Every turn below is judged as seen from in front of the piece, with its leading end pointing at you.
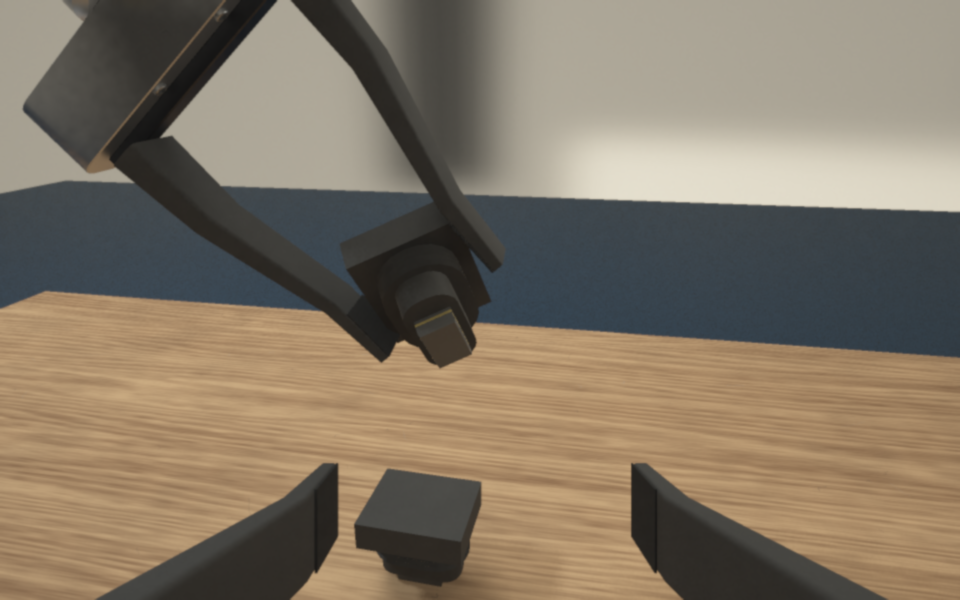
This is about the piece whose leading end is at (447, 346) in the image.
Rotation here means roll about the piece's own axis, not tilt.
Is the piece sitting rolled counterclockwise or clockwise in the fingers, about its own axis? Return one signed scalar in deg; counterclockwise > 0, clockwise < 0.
-23
